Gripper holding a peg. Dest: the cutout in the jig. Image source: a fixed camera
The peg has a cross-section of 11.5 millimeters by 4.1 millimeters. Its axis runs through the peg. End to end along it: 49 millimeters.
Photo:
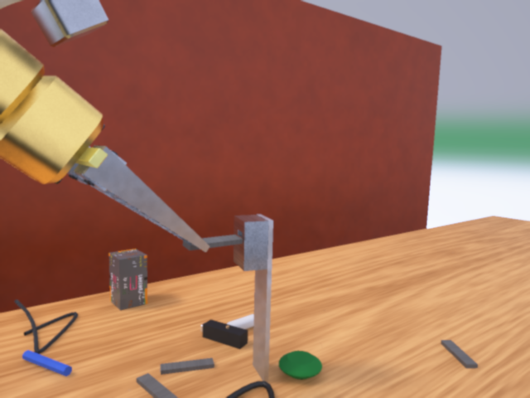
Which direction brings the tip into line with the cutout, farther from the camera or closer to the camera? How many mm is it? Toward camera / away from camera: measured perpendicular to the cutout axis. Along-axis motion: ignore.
Unclear from this view: somewhere between 9.0 mm closer and 3.0 mm farther. I'd look again from closer, or from another side.
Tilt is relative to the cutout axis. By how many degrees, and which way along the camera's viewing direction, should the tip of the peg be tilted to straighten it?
17.0° toward the camera
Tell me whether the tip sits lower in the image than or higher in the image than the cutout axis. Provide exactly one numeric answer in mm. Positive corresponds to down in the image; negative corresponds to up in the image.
4.3
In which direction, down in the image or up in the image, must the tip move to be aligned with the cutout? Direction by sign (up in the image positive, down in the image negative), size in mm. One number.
4.3
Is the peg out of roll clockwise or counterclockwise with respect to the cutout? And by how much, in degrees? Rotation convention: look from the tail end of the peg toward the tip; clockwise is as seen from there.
Can't tell exactly from this view: probably between 15.0° clockwise and 19.0° counterclockwise. I'd look again from closer, or from another side.
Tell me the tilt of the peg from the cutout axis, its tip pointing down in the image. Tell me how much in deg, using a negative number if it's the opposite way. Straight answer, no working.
-2.8
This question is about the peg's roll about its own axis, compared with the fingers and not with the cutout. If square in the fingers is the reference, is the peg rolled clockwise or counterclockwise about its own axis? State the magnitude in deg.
Hard to tell from this view: somewhere between 37.0° clockwise and 2.0° clockwise. I'd look again from closer, or from another side.
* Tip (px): x=238, y=239
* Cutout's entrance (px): x=240, y=233
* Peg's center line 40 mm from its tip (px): x=196, y=244
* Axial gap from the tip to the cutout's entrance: 1.9 mm
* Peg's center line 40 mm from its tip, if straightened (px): x=191, y=242
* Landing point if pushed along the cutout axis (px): x=240, y=238
